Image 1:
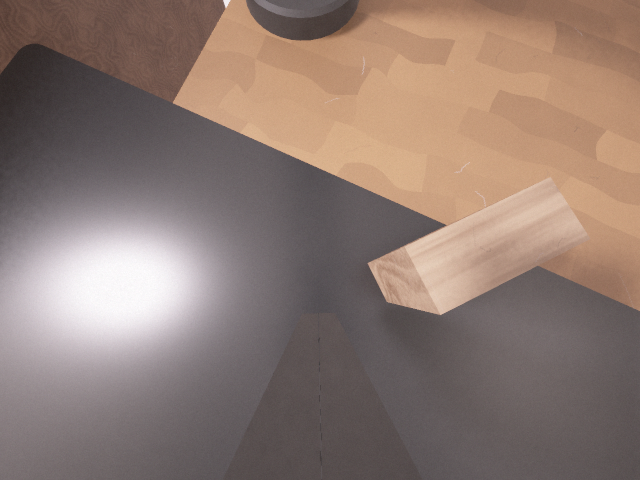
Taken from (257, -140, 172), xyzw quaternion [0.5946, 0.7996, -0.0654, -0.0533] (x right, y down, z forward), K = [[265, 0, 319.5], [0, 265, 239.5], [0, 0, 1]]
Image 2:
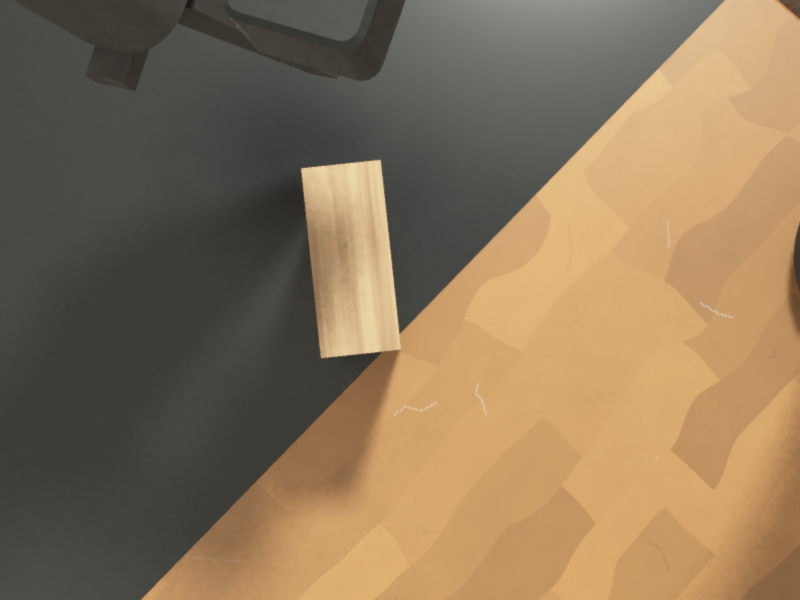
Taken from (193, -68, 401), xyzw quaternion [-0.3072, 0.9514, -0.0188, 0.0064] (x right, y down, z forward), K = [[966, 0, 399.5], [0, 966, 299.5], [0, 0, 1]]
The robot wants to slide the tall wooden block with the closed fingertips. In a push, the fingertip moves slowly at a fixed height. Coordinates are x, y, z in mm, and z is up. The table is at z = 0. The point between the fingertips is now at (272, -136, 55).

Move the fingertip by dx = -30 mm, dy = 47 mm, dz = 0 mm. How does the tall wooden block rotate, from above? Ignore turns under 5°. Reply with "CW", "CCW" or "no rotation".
CCW

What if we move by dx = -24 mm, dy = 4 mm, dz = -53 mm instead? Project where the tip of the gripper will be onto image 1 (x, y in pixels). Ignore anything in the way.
(334, 274)

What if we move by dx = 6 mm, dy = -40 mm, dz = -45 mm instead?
(250, 302)

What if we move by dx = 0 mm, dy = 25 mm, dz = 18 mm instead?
(386, 351)

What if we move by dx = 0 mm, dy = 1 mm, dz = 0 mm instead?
(321, 324)
